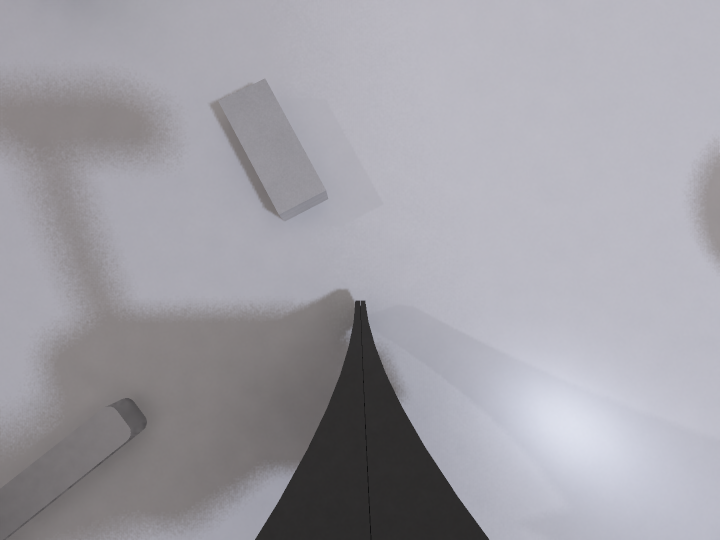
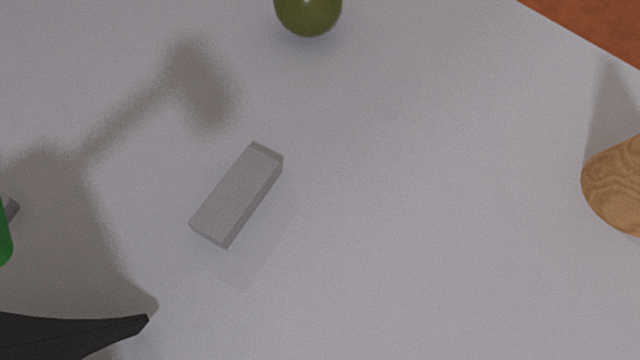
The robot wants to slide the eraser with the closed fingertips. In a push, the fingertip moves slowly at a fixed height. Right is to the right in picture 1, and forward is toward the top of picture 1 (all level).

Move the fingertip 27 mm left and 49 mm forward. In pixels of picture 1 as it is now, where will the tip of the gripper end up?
(302, 201)

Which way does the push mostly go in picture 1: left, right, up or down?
up

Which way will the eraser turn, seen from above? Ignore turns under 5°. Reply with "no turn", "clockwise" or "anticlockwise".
no turn
